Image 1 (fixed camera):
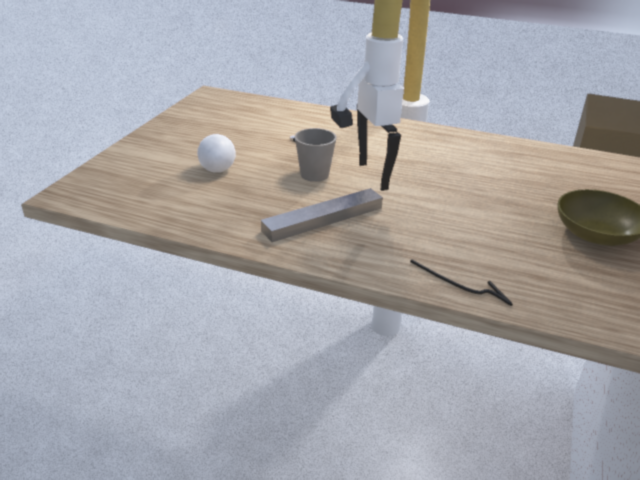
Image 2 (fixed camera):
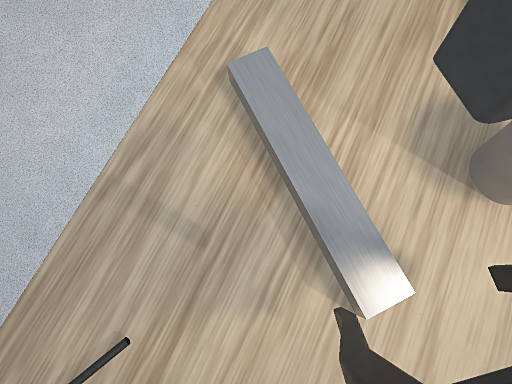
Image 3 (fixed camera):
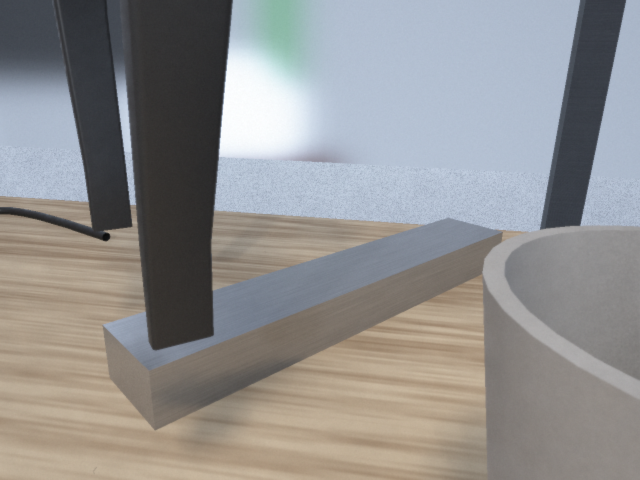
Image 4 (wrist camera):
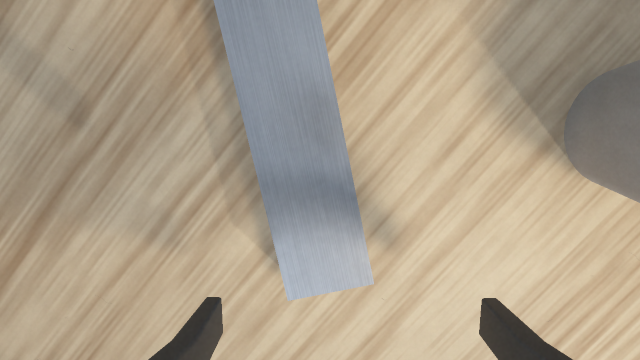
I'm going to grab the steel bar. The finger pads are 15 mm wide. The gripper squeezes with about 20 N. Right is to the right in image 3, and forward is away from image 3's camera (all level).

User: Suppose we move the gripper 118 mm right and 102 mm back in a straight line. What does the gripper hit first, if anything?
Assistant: The cup
